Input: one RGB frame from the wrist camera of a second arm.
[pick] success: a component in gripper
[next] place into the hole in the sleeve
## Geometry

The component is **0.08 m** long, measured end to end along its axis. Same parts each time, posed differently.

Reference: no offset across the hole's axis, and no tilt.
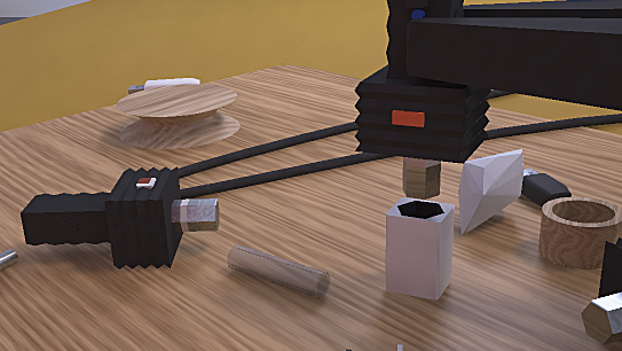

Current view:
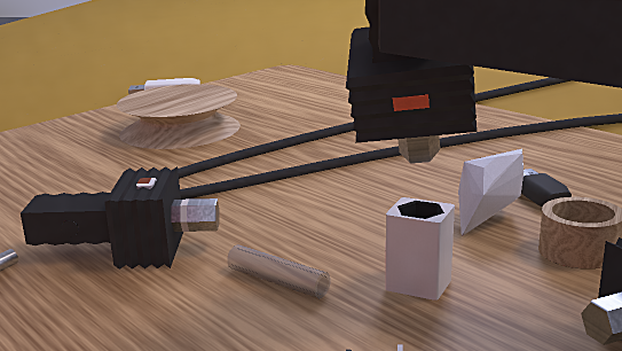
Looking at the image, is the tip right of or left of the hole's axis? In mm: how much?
0.7 mm left

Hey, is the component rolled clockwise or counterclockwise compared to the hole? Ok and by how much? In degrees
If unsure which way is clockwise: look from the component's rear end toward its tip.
18.3 degrees counterclockwise

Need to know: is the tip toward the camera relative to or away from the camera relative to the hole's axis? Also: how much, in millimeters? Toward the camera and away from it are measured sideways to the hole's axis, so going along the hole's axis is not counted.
5.0 mm toward

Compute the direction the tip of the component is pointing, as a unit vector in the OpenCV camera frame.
[0.24, 0.71, 0.66]

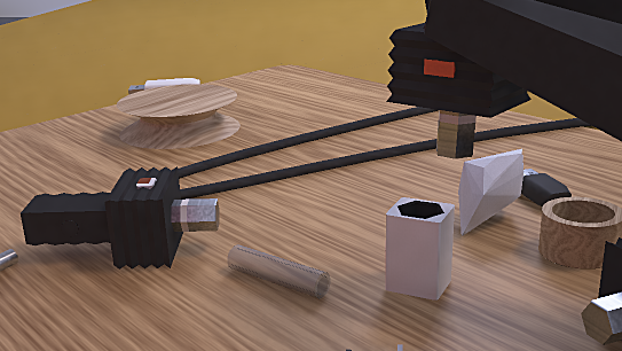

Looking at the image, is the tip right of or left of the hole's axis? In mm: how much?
10.7 mm right

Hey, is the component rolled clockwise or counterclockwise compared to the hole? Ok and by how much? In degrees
10.9 degrees clockwise

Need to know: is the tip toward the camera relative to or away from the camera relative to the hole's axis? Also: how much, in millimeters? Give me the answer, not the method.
0.1 mm toward

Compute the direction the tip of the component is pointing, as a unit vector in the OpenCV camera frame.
[0.03, 0.93, 0.37]

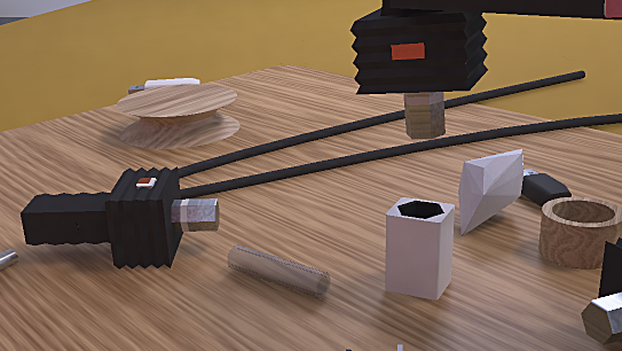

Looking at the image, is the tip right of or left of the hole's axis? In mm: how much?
1.1 mm right

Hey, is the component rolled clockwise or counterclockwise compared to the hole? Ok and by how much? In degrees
4.0 degrees counterclockwise

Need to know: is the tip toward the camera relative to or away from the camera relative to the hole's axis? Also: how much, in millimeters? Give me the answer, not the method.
1.6 mm away

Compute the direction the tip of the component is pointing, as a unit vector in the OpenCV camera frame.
[0.14, 0.93, 0.35]

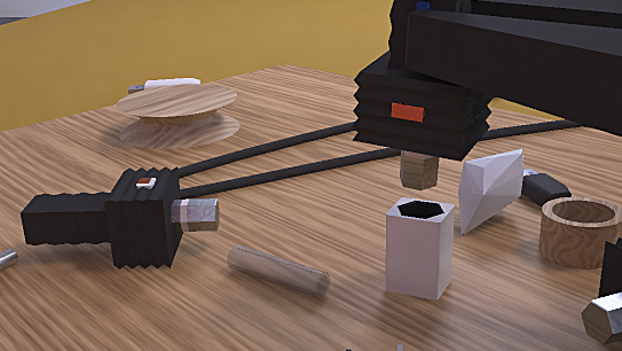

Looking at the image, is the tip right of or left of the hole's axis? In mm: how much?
1.1 mm left

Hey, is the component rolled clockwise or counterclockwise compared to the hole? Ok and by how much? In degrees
1.6 degrees clockwise

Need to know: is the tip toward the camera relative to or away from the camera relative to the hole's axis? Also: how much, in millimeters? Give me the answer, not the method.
2.7 mm toward

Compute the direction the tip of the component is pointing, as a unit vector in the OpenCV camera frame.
[0.05, 0.87, 0.50]

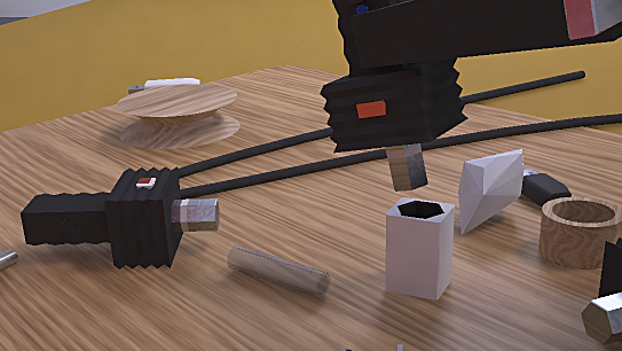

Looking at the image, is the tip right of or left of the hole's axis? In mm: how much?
3.5 mm left

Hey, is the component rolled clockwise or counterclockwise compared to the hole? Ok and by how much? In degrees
7.0 degrees clockwise

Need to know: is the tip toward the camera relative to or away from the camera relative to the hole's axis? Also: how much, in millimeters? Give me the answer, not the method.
0.3 mm away

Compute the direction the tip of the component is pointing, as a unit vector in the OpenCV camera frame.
[0.25, 0.94, 0.24]

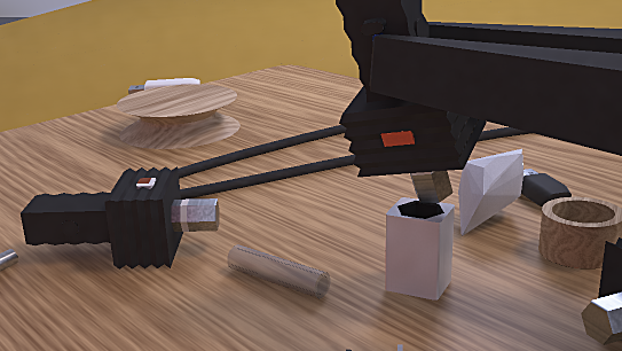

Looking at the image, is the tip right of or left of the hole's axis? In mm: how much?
4.7 mm right

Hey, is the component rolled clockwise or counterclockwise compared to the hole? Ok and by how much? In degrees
0.3 degrees counterclockwise

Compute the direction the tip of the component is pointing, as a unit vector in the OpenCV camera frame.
[0.36, 0.82, 0.45]

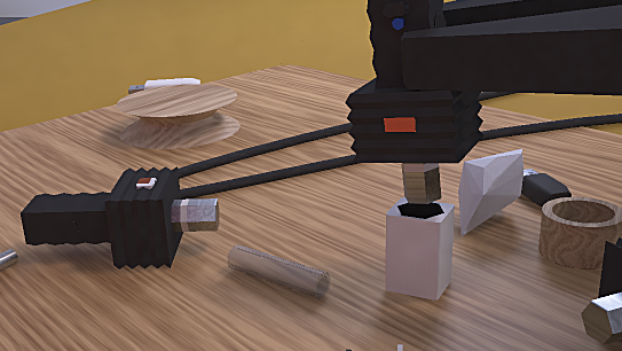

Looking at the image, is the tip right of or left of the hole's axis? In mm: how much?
0.7 mm right

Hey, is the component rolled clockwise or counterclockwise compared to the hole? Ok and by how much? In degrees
0.1 degrees clockwise

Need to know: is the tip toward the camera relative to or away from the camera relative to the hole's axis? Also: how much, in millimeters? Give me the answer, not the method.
1.4 mm away

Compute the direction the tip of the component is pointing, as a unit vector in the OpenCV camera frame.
[0.17, 0.92, 0.35]
